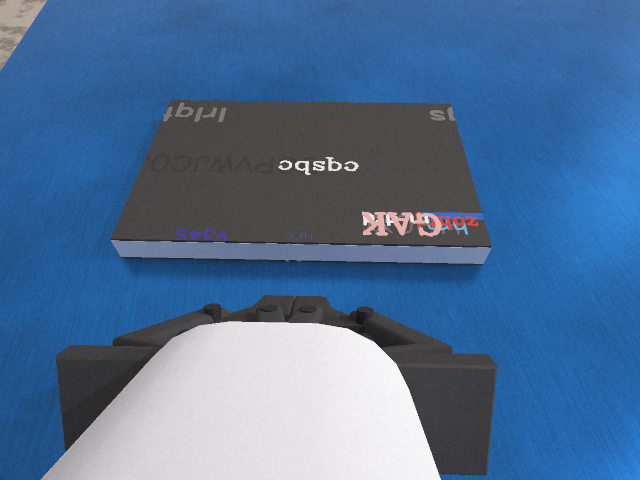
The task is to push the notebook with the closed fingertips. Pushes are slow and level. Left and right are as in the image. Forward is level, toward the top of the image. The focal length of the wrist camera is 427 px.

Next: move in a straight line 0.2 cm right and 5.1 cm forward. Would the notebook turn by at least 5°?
No.

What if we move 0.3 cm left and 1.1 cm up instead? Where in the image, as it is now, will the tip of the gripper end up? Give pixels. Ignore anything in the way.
(284, 305)

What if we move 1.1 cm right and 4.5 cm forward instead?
(328, 216)

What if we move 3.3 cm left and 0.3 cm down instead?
(192, 327)
